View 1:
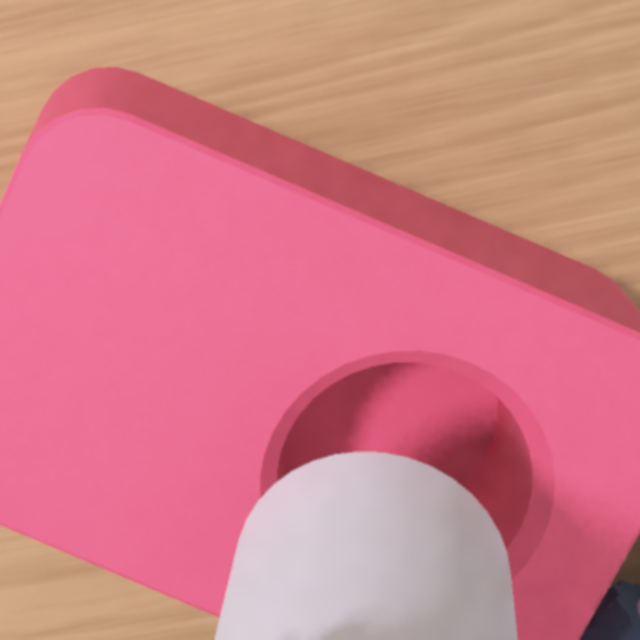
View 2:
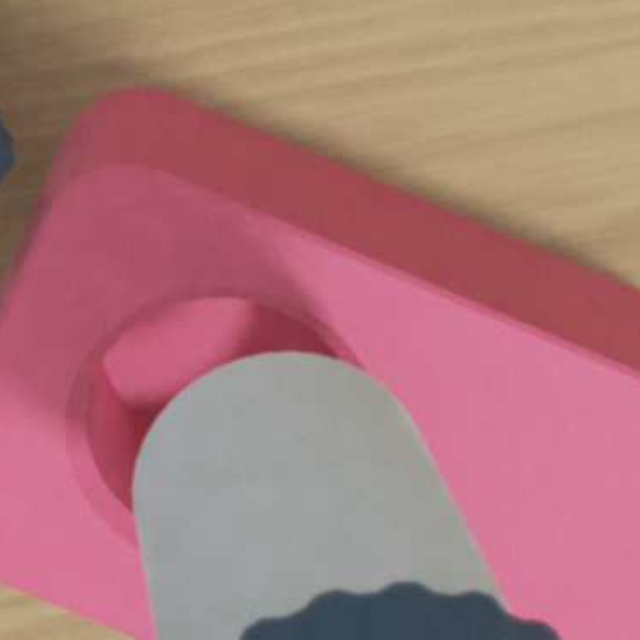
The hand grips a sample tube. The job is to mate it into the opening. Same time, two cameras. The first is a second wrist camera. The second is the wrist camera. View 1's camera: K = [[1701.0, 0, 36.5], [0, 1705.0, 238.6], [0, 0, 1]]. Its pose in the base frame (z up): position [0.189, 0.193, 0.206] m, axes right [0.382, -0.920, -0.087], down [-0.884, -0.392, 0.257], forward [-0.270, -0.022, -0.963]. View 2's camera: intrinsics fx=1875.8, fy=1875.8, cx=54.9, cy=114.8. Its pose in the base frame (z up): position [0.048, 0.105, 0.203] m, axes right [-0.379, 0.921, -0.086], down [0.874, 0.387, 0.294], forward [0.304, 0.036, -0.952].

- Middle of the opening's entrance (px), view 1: (405, 488)
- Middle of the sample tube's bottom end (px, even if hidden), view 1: (370, 574)
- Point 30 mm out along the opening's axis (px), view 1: (444, 616)
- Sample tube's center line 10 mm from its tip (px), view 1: (367, 620)
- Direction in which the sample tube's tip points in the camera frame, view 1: [0.22, -0.26, 0.94]
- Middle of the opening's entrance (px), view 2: (221, 433)
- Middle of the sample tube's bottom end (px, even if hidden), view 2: (278, 483)
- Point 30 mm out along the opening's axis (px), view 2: (221, 589)
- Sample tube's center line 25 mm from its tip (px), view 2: (327, 629)
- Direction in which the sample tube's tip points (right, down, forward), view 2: [-0.04, -0.29, 0.96]
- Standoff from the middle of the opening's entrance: 15.7 mm
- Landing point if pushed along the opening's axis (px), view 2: (274, 409)
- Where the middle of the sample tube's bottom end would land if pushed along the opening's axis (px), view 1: (356, 511)
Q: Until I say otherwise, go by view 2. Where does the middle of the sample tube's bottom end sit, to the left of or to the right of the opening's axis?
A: Right
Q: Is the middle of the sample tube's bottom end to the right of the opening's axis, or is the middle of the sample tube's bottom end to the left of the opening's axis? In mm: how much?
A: Right, 5.4 mm
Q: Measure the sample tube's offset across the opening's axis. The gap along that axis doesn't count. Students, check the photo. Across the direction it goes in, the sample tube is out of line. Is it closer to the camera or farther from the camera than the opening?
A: Closer
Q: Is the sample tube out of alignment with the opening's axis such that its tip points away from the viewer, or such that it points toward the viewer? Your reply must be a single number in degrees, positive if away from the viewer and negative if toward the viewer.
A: 0
